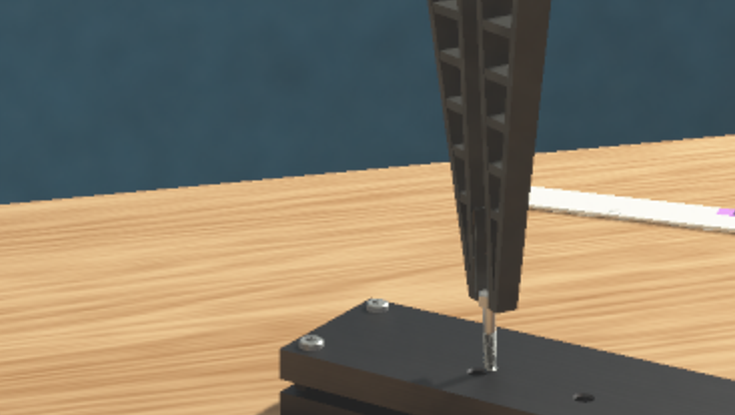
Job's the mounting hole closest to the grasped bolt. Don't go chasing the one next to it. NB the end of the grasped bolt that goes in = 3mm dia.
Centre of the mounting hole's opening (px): (477, 371)
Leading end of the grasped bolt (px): (490, 368)
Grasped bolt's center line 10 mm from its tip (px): (489, 328)
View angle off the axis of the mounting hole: 66.9°
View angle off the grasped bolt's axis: 66.5°
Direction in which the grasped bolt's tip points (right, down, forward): [0.06, 0.93, 0.36]
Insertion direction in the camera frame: [0.01, 0.93, 0.36]
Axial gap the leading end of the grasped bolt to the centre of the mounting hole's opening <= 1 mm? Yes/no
Yes
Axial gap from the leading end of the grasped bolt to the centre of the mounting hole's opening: 0.2 mm
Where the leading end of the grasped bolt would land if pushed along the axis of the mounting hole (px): (490, 369)
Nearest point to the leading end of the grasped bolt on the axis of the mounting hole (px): (477, 371)
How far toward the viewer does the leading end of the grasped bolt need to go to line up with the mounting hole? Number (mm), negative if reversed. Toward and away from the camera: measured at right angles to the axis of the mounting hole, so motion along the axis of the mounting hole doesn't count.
1.5
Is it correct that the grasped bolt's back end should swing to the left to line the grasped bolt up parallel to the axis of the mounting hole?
No
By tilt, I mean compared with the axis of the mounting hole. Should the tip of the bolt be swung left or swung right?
It should be swung left.
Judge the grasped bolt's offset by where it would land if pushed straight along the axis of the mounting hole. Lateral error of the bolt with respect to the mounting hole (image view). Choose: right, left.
Right
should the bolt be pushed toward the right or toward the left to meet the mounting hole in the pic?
toward the left
